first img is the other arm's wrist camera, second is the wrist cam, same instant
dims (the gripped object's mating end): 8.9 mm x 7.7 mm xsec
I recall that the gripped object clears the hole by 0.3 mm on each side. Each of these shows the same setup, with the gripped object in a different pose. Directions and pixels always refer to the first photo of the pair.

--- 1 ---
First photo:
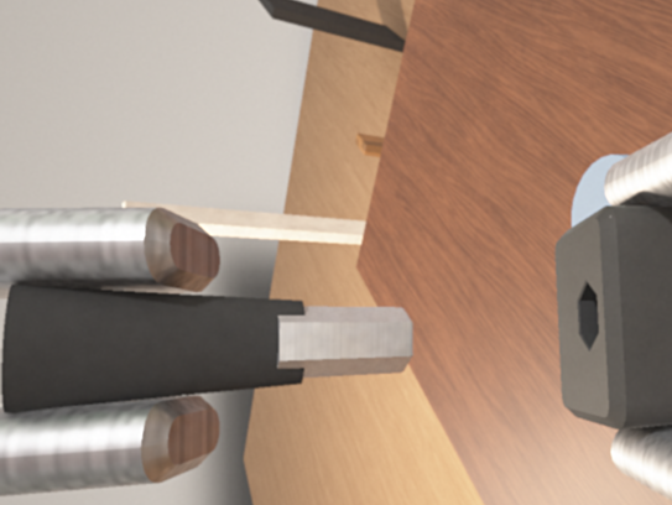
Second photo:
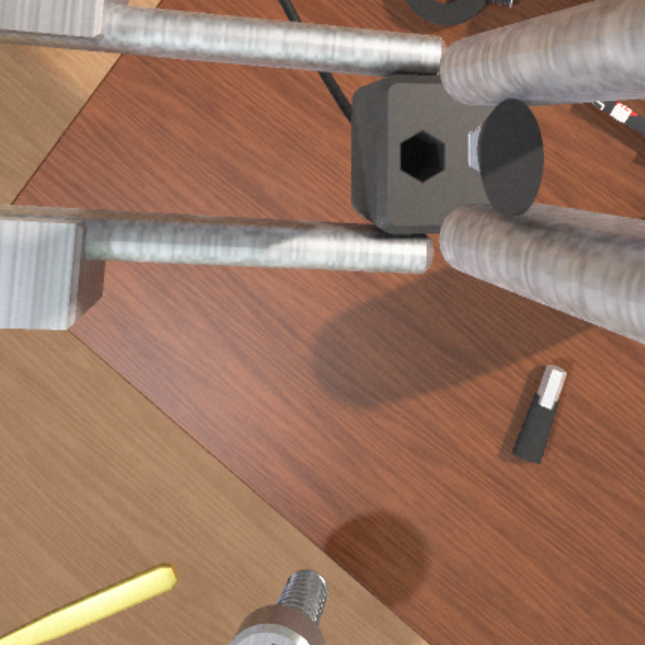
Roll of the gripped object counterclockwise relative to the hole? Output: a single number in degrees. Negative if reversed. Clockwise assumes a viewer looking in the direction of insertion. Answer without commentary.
0

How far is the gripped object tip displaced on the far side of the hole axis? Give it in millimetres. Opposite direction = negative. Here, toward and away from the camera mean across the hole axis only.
5.3

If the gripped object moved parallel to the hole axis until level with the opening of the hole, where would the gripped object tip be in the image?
(576, 332)

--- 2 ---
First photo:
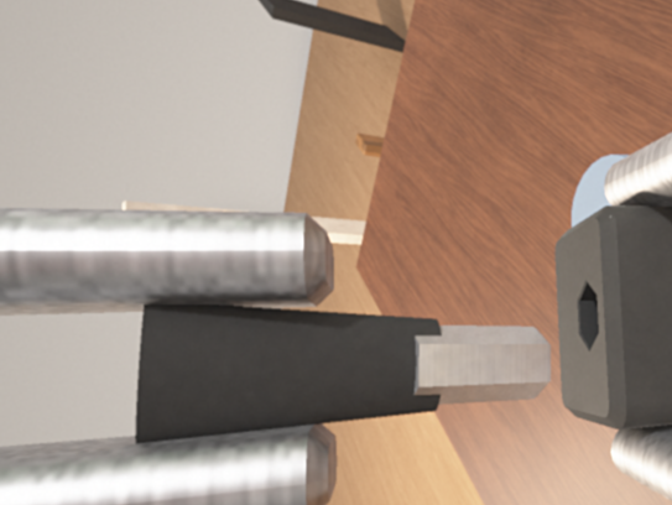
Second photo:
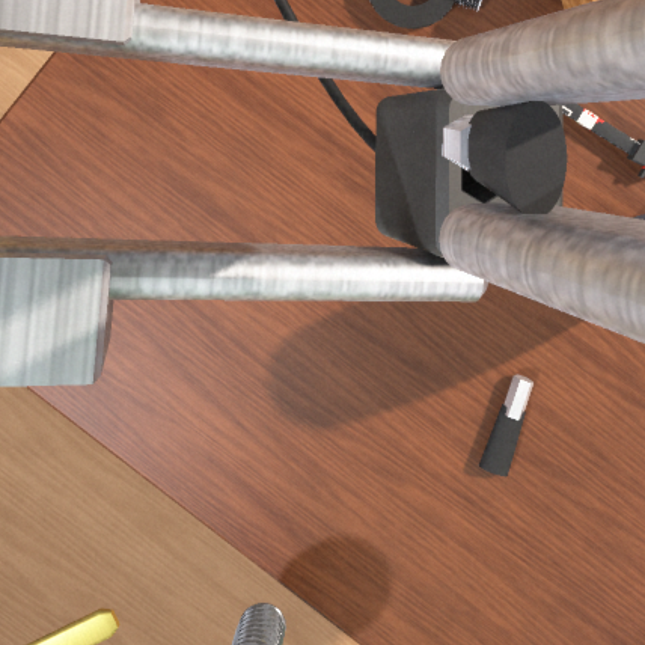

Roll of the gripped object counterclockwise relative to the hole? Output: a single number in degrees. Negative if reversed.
0

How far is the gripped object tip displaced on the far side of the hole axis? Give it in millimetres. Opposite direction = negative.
-8.1

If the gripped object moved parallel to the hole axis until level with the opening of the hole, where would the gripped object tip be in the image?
(609, 358)

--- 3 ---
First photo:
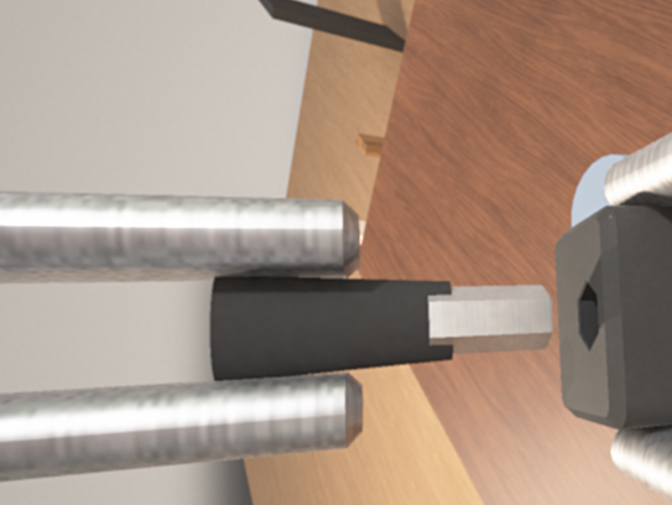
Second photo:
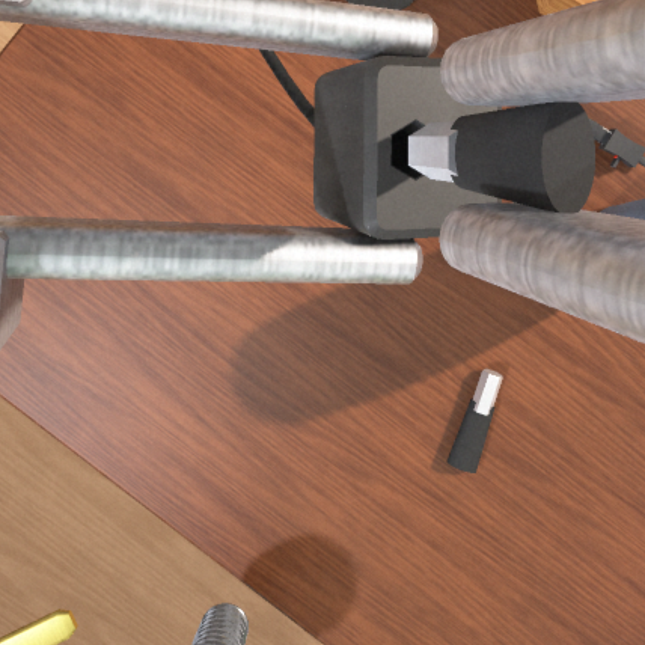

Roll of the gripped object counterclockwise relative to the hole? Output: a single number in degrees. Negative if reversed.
0

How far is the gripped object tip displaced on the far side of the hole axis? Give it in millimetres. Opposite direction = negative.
0.0

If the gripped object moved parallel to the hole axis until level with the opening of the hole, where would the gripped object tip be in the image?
(587, 315)

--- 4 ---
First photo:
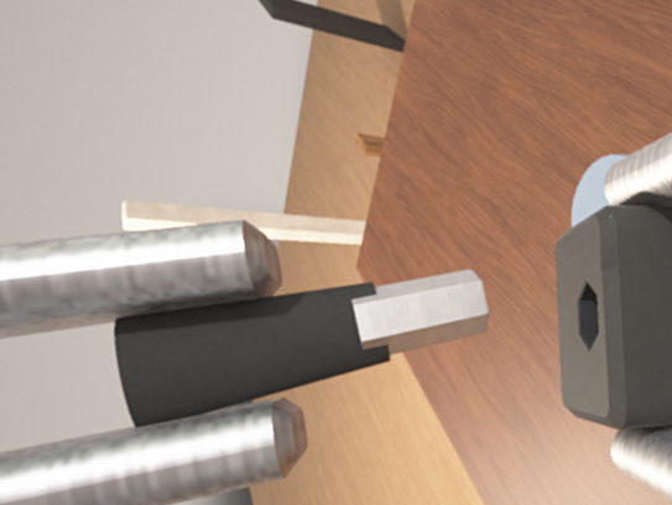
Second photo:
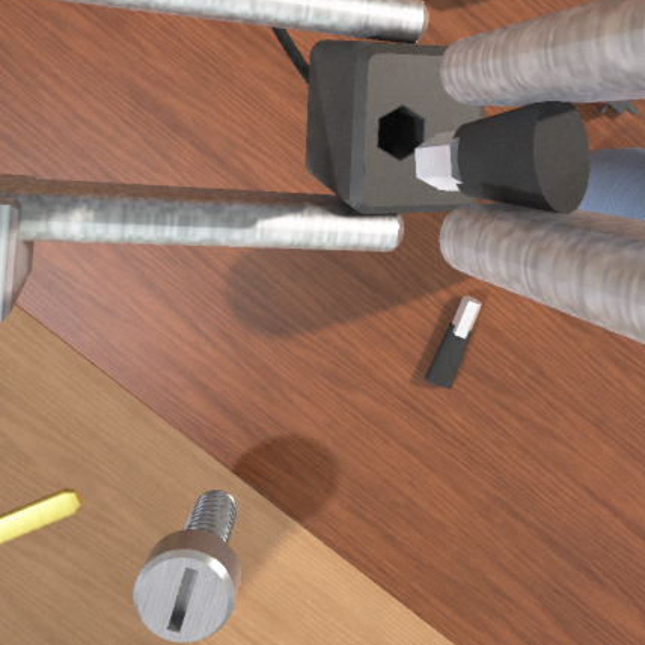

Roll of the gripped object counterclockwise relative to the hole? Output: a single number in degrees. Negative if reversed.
3

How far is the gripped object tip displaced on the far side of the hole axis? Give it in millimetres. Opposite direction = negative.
0.9

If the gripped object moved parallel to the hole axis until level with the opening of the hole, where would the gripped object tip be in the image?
(584, 297)

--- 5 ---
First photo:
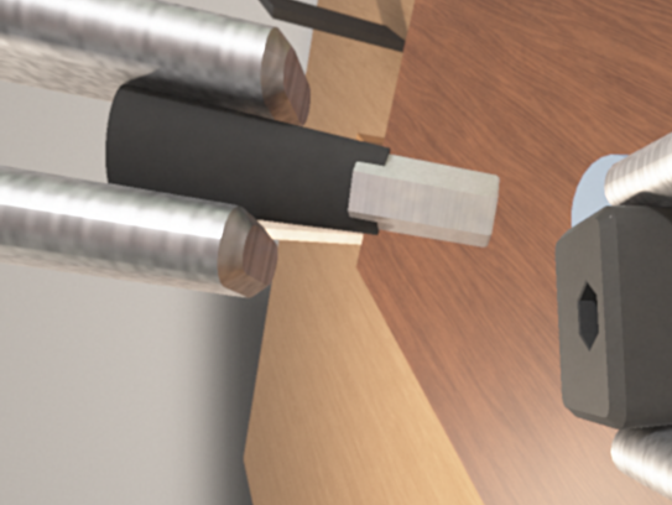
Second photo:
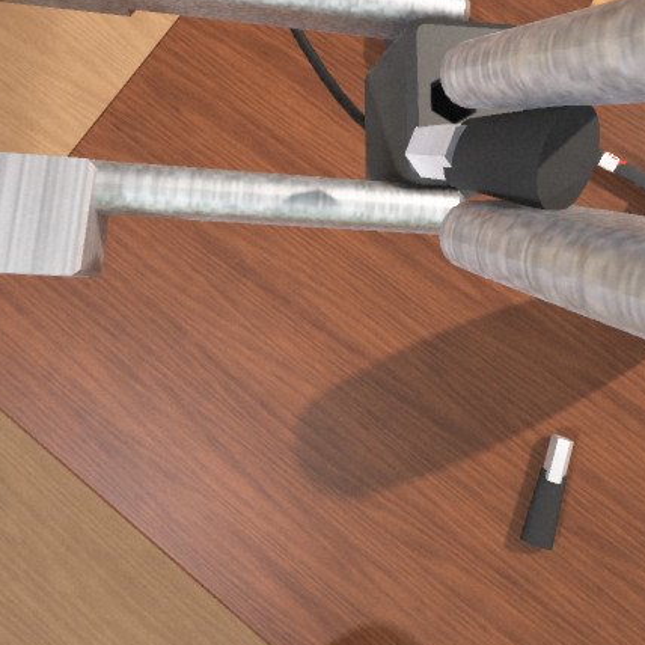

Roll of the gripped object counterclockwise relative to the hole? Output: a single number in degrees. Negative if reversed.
-21

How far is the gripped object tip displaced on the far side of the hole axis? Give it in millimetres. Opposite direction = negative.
-7.8

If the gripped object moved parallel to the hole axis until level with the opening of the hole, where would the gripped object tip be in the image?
(606, 214)

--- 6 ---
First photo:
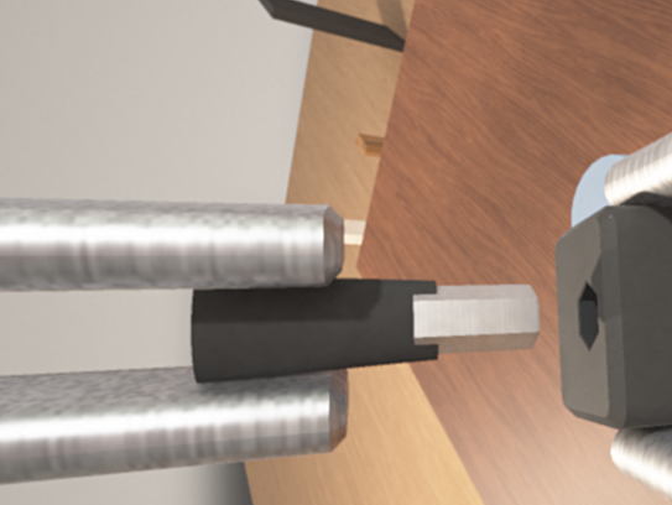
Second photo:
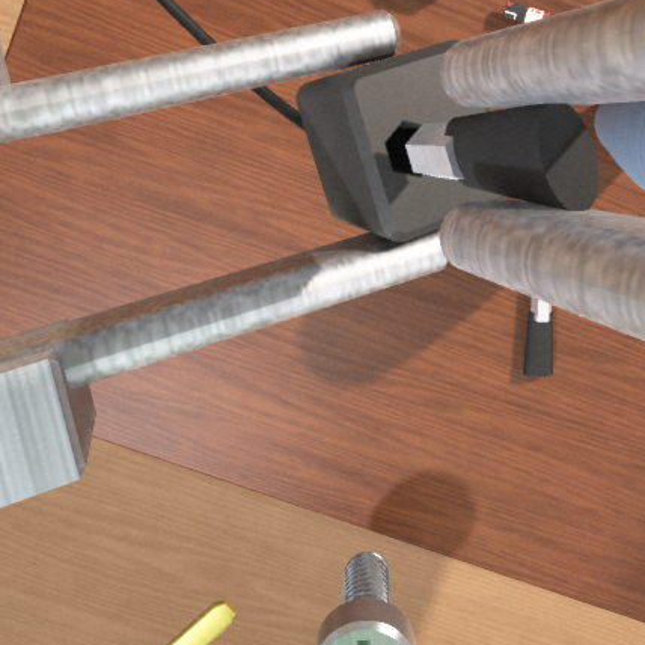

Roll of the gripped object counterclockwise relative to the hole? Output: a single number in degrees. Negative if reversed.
0

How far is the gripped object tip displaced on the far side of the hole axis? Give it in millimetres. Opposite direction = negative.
-0.1

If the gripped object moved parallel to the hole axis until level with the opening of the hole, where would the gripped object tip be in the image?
(587, 314)
